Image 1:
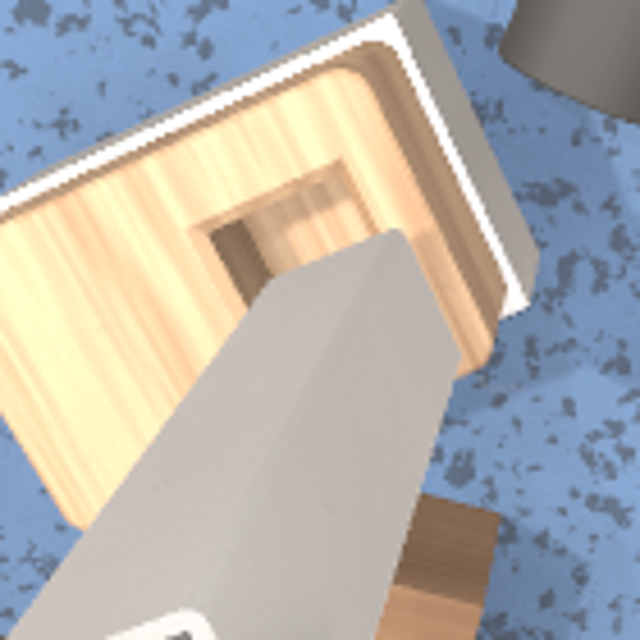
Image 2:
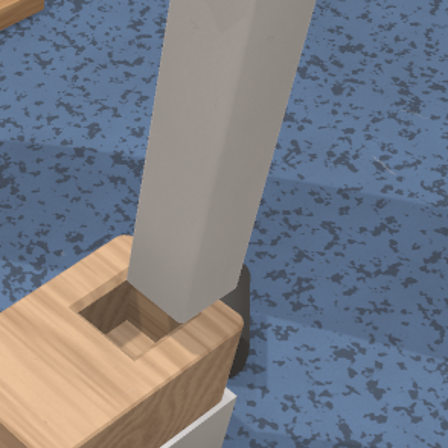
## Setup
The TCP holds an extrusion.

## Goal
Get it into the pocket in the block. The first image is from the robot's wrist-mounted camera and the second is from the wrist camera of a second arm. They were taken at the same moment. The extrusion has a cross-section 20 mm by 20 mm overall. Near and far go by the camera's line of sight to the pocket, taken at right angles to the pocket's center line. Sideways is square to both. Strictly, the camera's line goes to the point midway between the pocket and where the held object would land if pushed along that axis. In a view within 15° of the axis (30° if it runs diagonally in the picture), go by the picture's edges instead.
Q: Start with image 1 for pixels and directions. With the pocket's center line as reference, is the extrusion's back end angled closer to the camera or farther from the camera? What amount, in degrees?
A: Farther, 1°
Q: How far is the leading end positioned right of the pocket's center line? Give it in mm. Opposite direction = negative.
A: 10.1
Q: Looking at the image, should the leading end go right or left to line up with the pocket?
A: Left
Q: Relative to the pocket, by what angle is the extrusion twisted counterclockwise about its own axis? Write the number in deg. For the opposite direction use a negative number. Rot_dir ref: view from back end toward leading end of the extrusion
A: -1
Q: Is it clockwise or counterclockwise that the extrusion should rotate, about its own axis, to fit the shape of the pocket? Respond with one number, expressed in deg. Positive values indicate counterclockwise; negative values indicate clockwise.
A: 1
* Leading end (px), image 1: [365, 322]
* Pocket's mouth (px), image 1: [304, 274]
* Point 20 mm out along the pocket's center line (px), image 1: [276, 314]
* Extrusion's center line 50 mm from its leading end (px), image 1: [294, 460]
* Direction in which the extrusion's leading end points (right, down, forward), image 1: [0.03, -0.41, 0.91]
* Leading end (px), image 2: [181, 282]
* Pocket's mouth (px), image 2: [134, 310]
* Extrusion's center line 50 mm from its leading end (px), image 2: [216, 120]
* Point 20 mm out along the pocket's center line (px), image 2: [143, 255]
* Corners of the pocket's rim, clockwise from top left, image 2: [78, 307], [134, 269], [191, 313], [134, 353]
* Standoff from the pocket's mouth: 10.9 mm
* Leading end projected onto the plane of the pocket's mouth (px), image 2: [175, 311]
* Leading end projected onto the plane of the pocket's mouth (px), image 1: [376, 299]
